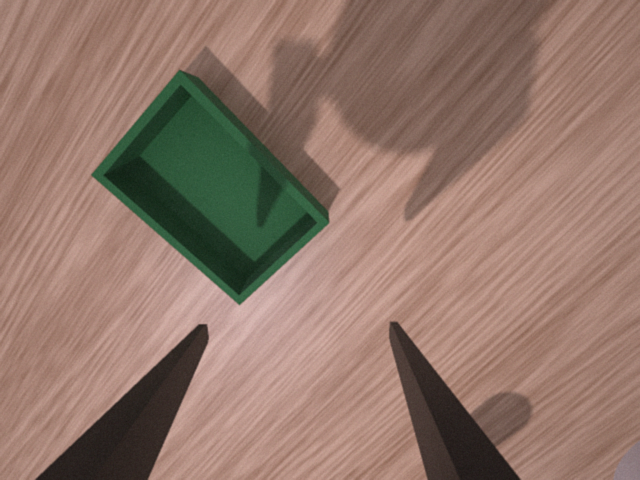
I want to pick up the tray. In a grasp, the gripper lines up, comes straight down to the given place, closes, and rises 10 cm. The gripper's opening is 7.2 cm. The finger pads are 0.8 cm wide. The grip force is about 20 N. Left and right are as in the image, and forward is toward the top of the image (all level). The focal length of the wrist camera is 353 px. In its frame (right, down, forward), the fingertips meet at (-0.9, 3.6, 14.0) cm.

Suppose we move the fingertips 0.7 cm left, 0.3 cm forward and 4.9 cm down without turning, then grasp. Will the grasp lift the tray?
No

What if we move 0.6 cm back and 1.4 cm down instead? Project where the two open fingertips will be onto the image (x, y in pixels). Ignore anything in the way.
(219, 326) and (382, 324)

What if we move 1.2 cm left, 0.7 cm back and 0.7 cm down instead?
(187, 336) and (357, 334)

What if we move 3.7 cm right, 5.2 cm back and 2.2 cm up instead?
(300, 479) and (488, 477)
